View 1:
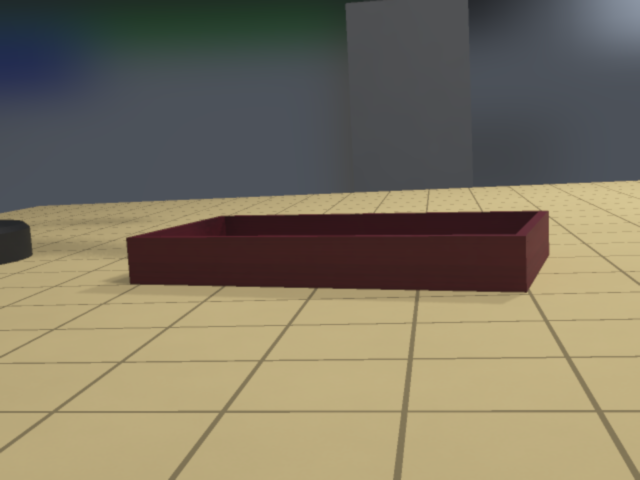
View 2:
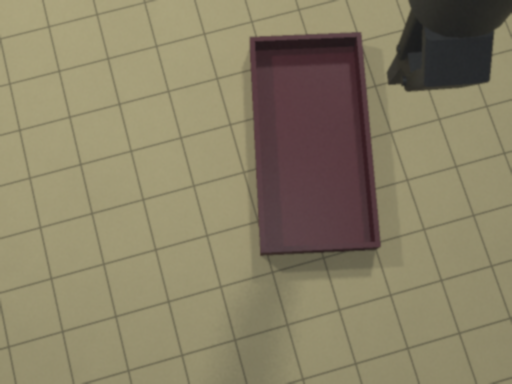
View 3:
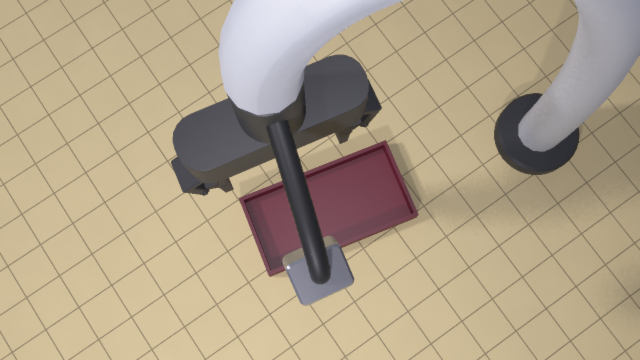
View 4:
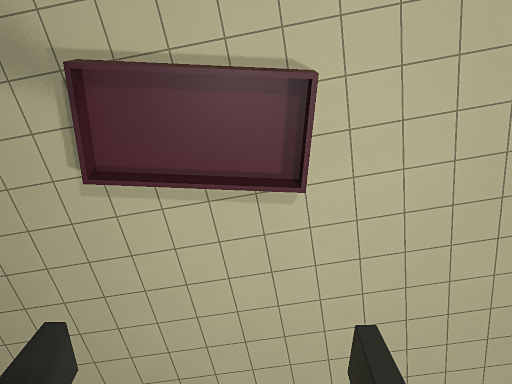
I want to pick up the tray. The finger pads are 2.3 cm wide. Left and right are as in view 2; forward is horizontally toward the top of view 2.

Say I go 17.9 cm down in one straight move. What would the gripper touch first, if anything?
The tray
